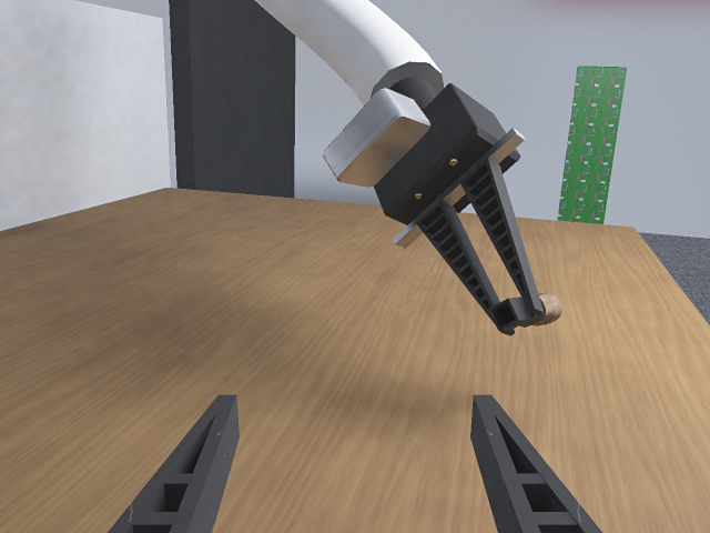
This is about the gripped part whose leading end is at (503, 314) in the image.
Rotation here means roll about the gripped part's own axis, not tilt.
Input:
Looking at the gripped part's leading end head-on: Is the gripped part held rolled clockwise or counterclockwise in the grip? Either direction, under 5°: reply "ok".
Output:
Clockwise

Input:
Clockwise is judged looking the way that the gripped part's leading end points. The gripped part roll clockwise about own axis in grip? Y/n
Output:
No

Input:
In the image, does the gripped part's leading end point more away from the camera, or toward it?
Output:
Toward
